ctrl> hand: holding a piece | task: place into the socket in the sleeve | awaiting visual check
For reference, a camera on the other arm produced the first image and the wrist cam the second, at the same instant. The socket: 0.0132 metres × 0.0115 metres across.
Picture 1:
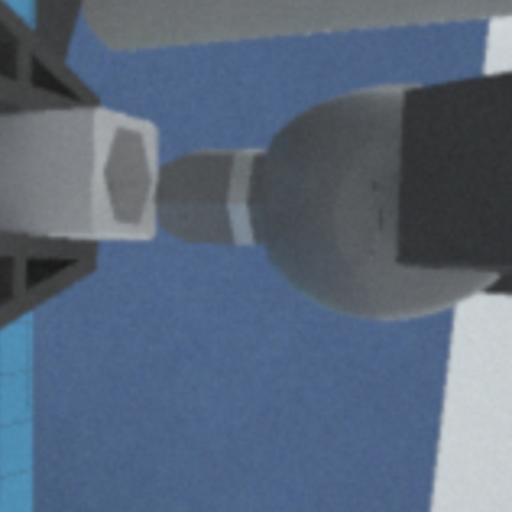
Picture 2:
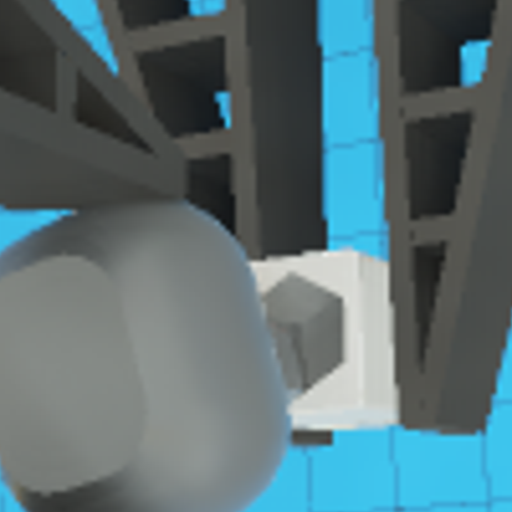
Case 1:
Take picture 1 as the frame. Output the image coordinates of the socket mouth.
(128, 176)
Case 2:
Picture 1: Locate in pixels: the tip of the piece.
(166, 195)
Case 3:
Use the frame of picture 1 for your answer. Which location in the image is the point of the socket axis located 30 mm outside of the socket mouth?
(375, 170)
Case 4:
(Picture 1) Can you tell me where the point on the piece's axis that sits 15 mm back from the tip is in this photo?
(285, 196)
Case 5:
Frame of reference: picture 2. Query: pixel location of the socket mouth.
(294, 335)
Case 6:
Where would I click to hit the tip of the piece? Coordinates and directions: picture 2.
(265, 374)
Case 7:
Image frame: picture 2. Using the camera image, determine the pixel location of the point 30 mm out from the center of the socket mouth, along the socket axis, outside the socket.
(153, 300)
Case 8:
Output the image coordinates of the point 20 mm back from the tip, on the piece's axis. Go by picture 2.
(169, 375)
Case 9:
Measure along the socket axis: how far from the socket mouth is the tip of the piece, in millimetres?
3 mm
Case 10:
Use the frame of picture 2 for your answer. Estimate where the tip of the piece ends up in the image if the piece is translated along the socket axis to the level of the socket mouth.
(278, 377)
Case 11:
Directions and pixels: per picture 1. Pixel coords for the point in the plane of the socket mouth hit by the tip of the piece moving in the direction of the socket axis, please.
(143, 195)
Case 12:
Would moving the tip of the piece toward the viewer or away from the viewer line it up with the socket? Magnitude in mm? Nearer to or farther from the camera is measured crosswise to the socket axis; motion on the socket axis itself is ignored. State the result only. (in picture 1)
4 mm toward
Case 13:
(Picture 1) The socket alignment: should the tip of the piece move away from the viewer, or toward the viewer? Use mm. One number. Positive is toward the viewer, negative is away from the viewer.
+4
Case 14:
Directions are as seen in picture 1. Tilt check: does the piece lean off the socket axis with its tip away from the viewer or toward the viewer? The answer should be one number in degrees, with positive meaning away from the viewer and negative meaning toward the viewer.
-4
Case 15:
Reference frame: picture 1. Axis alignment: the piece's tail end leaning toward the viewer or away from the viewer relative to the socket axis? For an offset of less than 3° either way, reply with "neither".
Away
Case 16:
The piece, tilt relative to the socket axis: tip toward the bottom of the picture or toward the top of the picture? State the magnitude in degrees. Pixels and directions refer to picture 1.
2° up
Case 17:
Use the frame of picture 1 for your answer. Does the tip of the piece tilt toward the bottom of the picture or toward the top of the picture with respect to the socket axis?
Up
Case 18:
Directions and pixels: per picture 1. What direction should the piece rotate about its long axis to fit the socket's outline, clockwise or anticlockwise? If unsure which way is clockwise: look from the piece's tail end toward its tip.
Clockwise
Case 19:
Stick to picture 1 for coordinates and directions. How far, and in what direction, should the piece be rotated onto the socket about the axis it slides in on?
12 degrees clockwise
